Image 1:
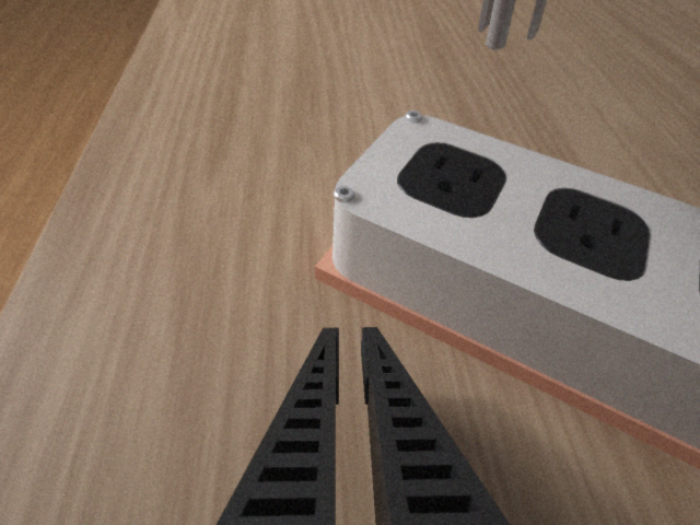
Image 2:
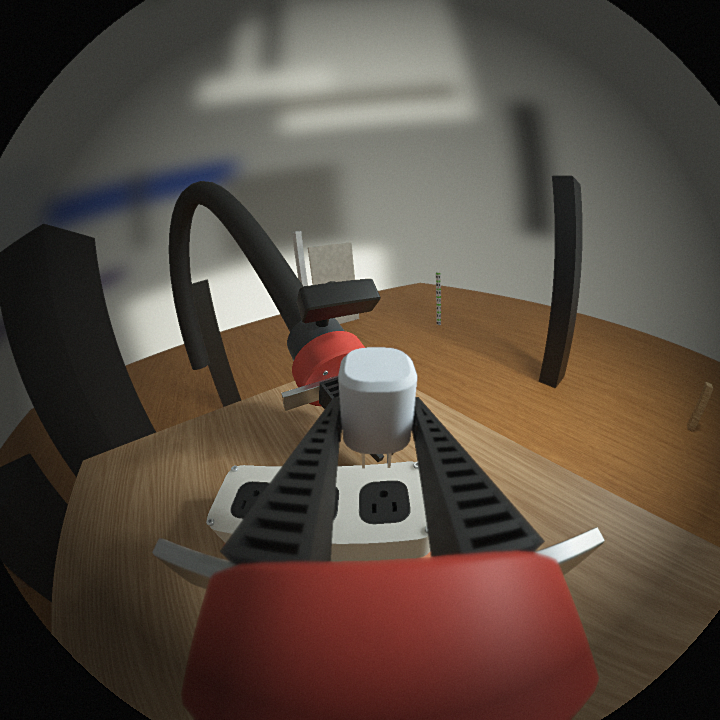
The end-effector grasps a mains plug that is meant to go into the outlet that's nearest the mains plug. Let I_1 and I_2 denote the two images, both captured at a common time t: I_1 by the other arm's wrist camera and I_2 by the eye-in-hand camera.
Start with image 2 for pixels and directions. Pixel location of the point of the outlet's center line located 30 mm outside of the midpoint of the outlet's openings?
x=380, y=471
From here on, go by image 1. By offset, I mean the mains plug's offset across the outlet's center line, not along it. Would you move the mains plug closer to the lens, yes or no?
Yes
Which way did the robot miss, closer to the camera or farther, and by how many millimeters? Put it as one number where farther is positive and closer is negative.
+1.3 mm
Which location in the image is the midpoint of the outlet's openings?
x=453, y=176
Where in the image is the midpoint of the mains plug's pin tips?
x=501, y=38
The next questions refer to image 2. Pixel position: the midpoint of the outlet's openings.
x=384, y=501
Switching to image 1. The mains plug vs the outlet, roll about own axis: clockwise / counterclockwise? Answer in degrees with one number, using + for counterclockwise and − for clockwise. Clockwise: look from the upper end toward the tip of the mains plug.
0
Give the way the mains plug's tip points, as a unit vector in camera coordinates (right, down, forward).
[0.02, 0.69, 0.73]
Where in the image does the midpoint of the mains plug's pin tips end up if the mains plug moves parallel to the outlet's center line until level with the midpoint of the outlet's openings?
x=459, y=176
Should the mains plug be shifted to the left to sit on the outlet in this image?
Yes
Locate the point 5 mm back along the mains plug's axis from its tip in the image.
x=506, y=17
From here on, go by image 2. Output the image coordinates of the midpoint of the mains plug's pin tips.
x=375, y=457
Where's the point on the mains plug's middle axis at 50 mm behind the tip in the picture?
x=377, y=373
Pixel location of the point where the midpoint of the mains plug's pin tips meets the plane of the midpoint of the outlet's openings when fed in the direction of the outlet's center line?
x=381, y=503
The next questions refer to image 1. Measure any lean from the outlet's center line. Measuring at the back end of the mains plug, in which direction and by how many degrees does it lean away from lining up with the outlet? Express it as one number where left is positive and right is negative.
+5°
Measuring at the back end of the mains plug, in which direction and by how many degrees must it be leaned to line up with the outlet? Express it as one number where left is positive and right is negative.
-5°
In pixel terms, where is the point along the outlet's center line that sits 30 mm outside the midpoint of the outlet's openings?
x=478, y=91
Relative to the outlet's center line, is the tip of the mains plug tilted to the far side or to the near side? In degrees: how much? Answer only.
near side, 2°
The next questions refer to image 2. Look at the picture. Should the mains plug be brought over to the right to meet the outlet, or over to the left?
right
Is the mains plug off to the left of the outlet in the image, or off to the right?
It's off to the left.
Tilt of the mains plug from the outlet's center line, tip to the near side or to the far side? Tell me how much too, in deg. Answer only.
far side, 1°
